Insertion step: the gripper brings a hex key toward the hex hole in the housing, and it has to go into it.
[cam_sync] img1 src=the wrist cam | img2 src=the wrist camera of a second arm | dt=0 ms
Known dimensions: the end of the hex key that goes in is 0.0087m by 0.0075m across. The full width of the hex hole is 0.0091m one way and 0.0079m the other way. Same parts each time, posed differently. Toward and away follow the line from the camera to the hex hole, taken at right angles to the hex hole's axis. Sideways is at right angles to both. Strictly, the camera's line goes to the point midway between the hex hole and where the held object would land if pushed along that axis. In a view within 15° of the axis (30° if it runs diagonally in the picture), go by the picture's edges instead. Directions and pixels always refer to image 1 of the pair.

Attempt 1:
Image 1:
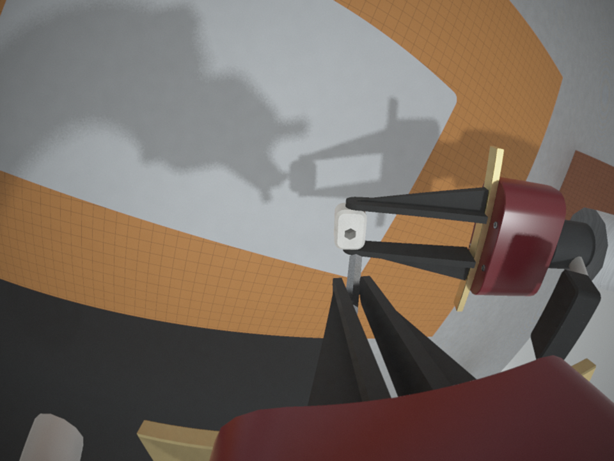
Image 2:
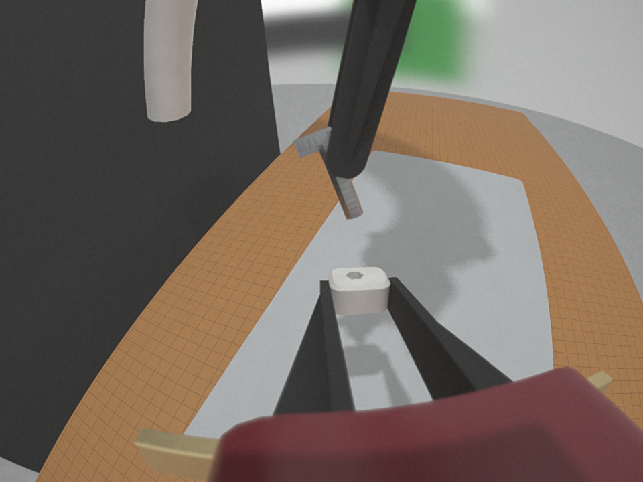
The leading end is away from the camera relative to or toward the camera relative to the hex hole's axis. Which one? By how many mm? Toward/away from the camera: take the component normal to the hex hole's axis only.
away, 1.0 mm
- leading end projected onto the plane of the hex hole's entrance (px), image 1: x=351, y=235

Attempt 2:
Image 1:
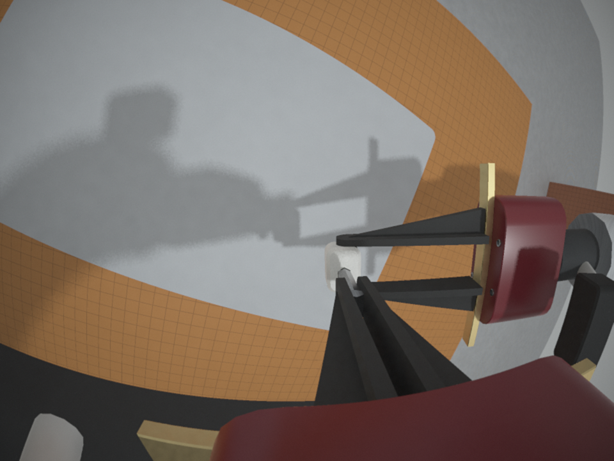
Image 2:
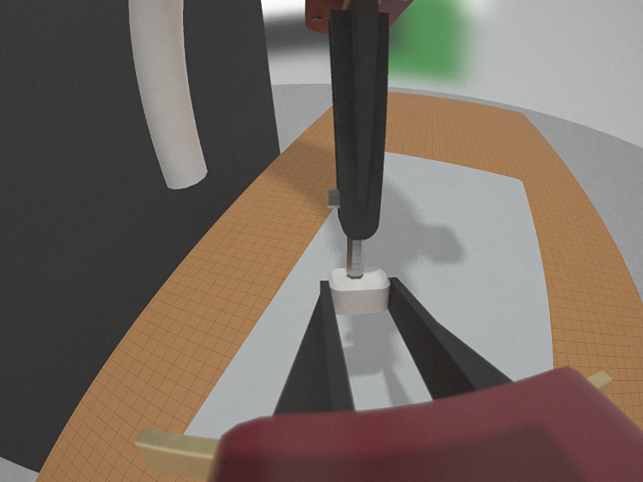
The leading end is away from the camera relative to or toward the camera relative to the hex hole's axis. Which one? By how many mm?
0.0 mm
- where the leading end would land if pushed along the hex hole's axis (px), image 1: x=344, y=274

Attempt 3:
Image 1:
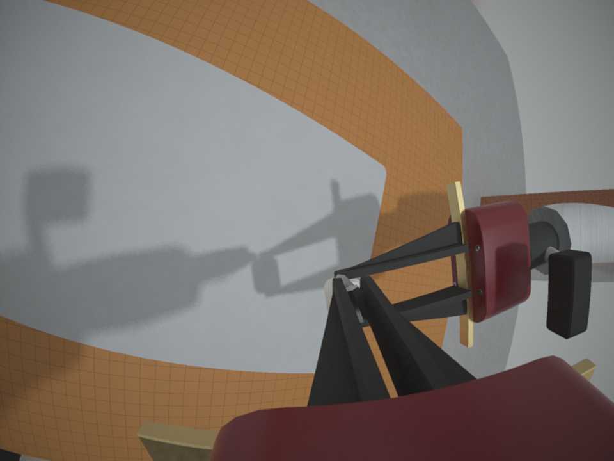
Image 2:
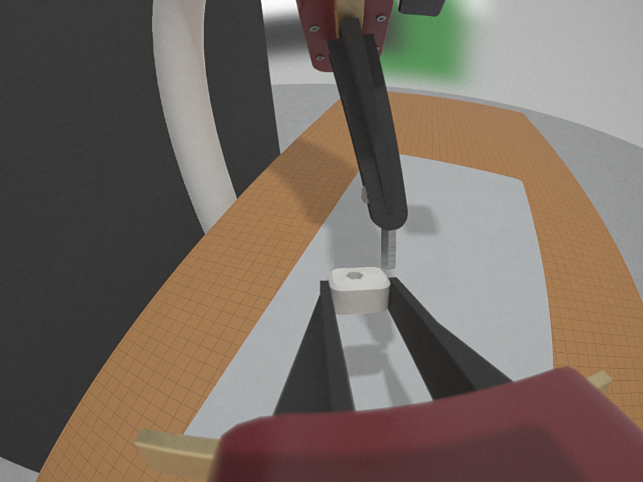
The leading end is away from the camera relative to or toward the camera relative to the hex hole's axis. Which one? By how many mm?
toward, 15.2 mm
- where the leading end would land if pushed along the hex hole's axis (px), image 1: x=339, y=280

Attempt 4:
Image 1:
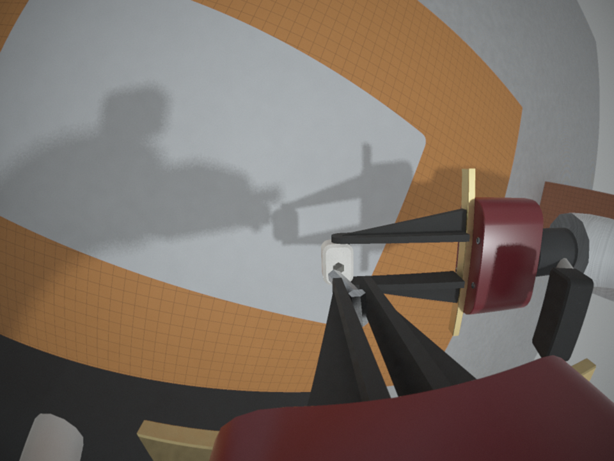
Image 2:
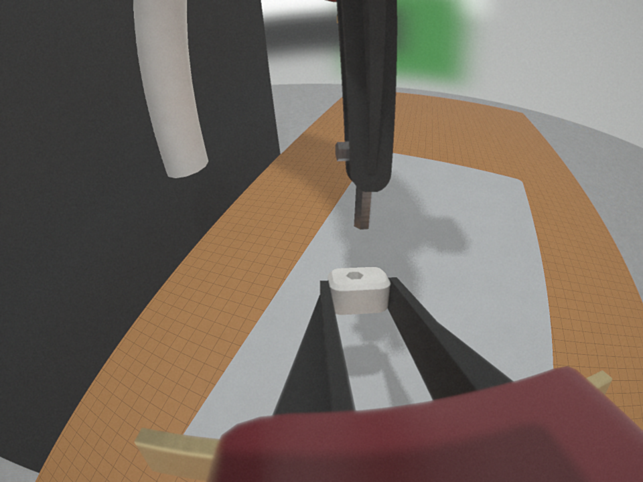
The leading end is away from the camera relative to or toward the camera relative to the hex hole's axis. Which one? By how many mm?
toward, 5.6 mm
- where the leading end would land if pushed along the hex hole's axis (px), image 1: x=329, y=263

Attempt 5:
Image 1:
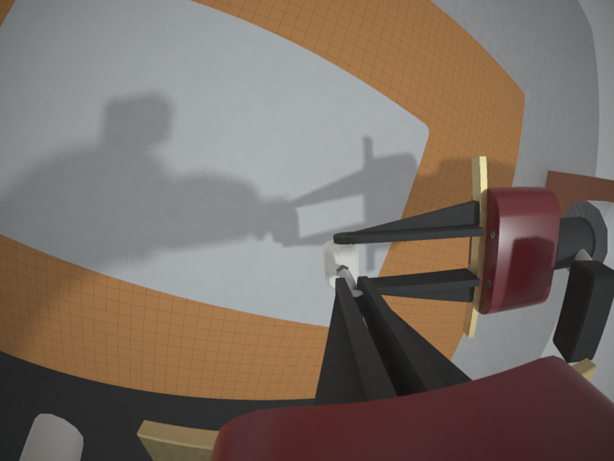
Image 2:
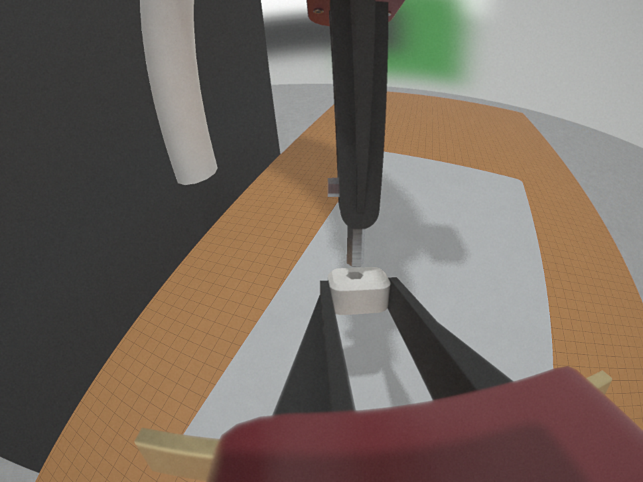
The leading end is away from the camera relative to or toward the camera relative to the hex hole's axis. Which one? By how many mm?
away, 0.1 mm
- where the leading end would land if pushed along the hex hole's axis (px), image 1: x=342, y=271

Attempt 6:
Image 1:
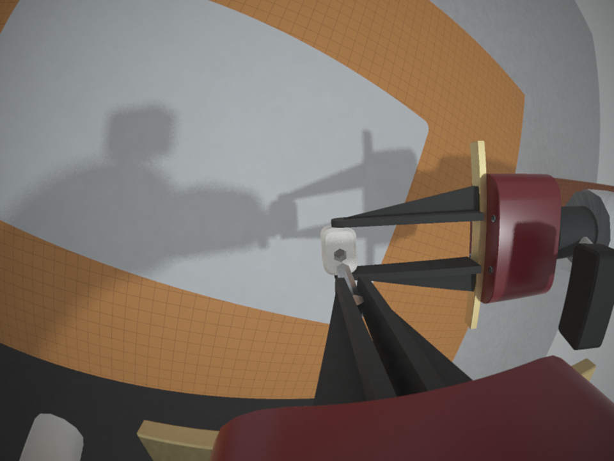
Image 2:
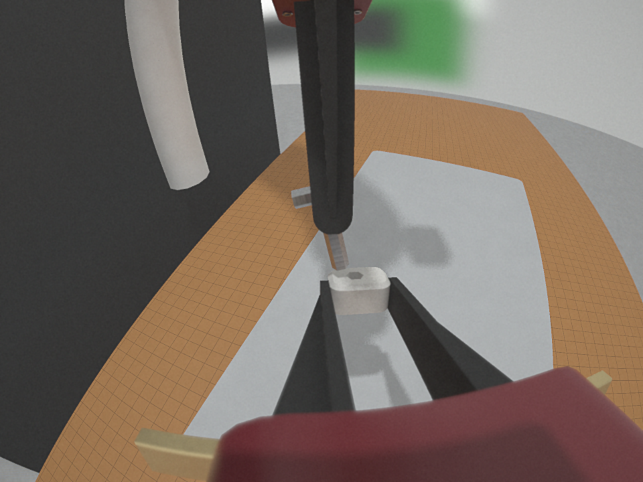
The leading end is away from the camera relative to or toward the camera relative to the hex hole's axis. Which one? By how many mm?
away, 6.8 mm
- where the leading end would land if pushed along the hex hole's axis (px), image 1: x=341, y=266
